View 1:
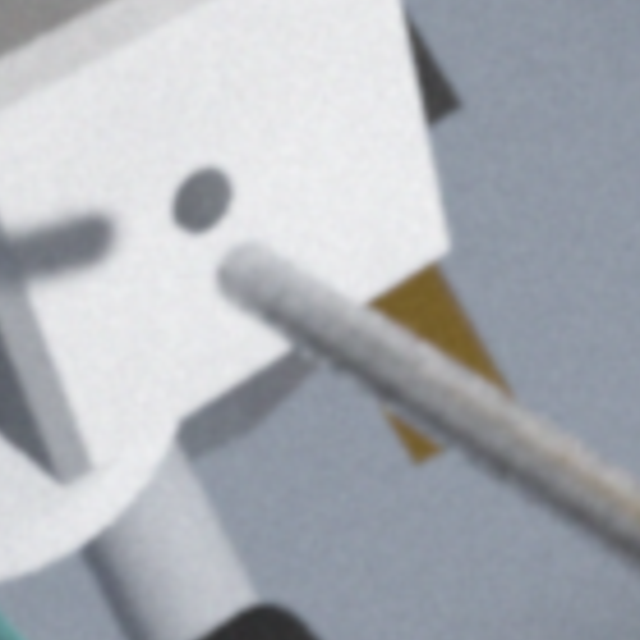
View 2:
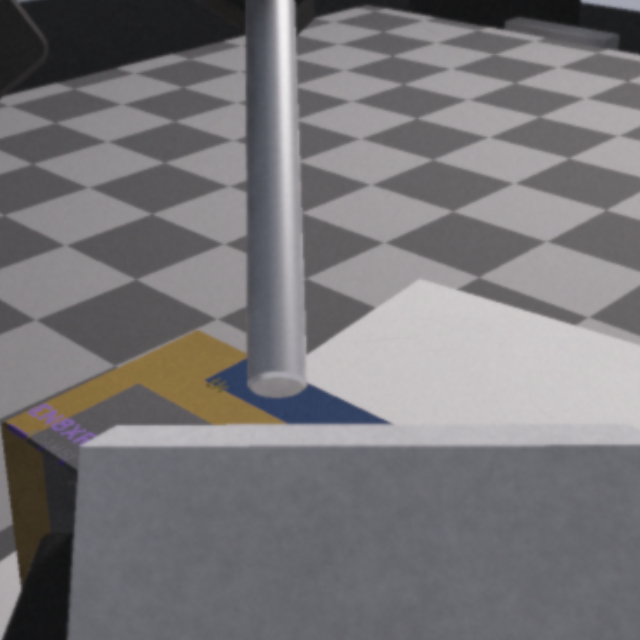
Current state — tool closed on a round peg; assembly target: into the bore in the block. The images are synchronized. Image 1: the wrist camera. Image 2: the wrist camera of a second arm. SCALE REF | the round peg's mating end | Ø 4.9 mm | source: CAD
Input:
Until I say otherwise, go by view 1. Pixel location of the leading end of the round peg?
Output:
[240, 270]
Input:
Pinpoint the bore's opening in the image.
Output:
[202, 201]
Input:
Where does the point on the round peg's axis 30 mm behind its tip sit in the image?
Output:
[532, 458]
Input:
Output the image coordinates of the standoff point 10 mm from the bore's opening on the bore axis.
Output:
[289, 260]
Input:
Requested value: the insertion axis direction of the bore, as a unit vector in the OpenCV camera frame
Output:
[-0.72, -0.50, 0.48]
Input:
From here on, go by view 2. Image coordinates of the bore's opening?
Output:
[320, 492]
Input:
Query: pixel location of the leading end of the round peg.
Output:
[277, 387]
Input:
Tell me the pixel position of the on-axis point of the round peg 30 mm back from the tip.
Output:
[271, 94]
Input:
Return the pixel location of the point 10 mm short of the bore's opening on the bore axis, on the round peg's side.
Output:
[315, 371]
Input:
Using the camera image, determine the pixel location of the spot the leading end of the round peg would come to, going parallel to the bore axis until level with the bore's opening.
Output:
[279, 494]
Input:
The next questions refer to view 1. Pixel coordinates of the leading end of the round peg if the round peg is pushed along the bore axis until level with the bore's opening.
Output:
[164, 217]
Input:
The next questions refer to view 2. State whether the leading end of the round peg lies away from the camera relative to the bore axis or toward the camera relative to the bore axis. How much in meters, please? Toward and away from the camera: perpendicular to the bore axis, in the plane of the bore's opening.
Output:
0.000 m
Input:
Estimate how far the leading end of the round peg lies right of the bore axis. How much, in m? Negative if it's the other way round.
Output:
-0.003
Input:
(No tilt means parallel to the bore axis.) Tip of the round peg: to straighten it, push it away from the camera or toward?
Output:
Away
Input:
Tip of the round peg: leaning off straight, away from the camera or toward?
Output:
Toward
